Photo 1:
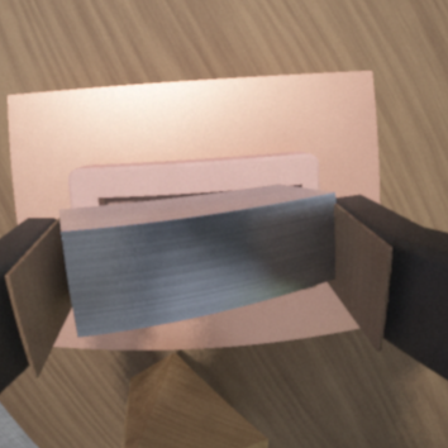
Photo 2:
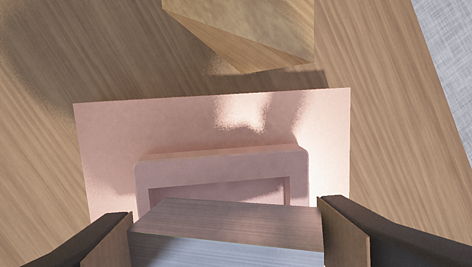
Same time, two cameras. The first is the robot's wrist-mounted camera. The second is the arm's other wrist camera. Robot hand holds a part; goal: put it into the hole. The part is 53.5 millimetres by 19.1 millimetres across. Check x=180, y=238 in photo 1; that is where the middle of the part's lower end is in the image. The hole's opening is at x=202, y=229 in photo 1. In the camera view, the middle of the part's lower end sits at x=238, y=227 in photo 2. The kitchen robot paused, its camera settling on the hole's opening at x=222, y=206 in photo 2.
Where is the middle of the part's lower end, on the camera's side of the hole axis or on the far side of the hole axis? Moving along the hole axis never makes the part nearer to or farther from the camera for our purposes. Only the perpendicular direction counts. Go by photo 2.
far side
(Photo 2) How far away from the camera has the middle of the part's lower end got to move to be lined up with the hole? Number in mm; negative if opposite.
-2.3
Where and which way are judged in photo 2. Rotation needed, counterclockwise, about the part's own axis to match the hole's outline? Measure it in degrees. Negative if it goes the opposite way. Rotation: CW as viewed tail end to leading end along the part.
0
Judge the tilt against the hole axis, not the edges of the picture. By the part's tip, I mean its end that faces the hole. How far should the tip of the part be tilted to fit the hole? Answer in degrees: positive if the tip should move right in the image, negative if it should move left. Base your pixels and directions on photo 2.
-21°
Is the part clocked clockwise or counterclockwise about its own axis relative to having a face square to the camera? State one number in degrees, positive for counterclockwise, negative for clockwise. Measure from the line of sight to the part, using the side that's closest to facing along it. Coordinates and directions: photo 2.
26
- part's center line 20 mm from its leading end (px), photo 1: x=214, y=260
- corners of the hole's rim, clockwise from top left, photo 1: x=97, y=197, x=302, y=184, x=305, y=255, x=105, y=268
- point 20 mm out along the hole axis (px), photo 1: x=202, y=252
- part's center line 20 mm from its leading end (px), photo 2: x=219, y=266
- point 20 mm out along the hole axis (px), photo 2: x=225, y=233
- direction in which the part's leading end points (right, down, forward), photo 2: [0.27, -0.19, 0.95]
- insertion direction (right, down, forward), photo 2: [-0.10, -0.15, 0.98]
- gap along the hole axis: 13.6 mm
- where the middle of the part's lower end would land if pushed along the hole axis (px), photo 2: x=234, y=210
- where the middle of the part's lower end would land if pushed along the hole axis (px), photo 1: x=183, y=224
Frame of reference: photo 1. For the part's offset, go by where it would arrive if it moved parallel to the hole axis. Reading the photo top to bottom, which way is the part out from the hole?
Toward the top
